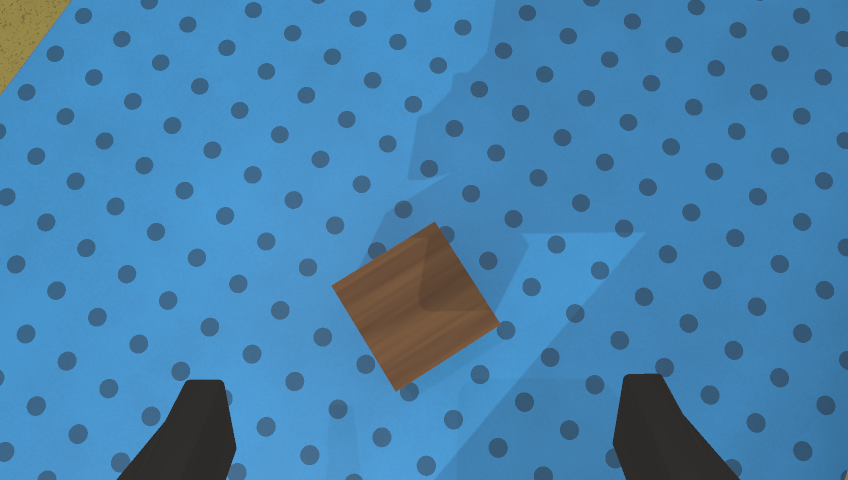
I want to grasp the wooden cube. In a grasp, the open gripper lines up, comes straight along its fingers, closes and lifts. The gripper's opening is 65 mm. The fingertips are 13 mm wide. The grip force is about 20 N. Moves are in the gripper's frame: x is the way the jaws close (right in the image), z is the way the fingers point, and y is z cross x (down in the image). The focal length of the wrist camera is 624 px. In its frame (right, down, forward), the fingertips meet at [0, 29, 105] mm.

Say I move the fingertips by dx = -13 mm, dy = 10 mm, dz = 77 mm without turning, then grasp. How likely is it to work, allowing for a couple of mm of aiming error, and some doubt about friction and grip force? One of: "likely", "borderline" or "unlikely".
borderline
